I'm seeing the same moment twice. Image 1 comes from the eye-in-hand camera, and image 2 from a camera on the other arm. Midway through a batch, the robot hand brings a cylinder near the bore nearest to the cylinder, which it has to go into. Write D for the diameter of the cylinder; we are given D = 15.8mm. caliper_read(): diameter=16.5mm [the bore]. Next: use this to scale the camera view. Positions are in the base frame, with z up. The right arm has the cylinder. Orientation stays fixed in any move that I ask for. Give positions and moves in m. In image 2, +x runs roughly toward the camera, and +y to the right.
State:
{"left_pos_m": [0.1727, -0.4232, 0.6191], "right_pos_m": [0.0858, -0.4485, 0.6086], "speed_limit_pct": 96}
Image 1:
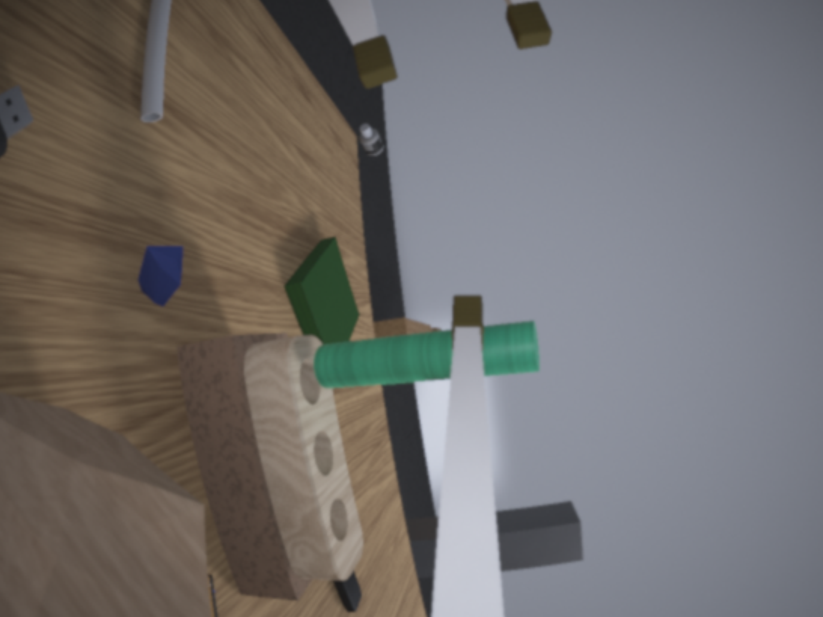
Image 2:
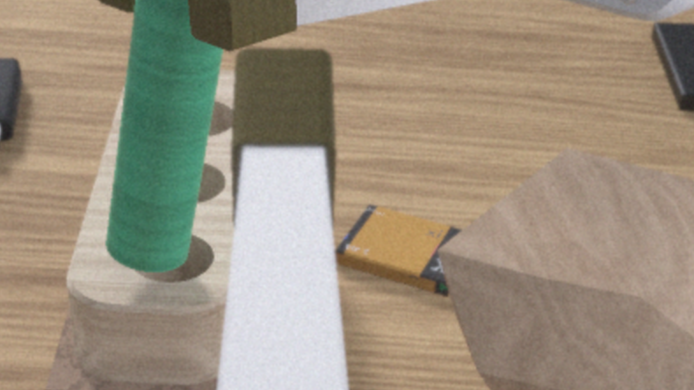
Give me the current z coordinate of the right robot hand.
0.6086
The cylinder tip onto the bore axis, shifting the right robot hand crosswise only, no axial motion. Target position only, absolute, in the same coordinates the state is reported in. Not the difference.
[0.0815, -0.4445, 0.6086]
